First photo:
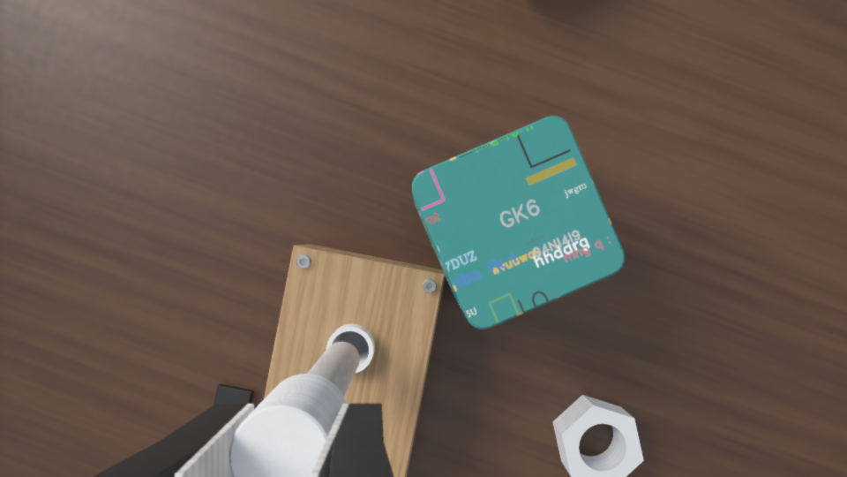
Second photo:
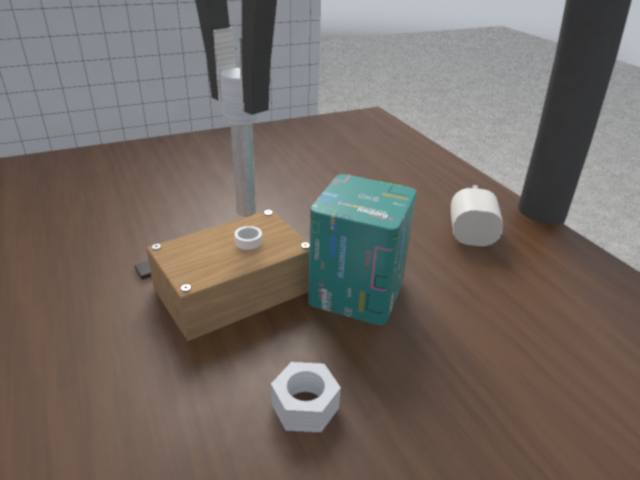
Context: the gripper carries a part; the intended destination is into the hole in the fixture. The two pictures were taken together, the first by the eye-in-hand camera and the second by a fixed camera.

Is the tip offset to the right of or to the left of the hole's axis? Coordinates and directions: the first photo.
left
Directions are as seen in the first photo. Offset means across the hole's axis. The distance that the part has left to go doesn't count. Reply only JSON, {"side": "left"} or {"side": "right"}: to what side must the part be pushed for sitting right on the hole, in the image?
{"side": "right"}
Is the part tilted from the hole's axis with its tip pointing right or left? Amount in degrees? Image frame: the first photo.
0°
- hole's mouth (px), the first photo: (349, 350)
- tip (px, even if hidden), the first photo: (342, 359)
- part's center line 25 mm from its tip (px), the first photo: (331, 376)
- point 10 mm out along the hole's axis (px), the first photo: (346, 355)
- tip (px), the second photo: (246, 212)
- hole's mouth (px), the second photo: (248, 233)
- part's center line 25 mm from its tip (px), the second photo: (244, 178)
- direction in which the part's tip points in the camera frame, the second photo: [-0.03, 0.83, 0.56]
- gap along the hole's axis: 16.3 mm
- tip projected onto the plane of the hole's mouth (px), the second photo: (247, 232)
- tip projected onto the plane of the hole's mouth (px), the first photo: (347, 350)
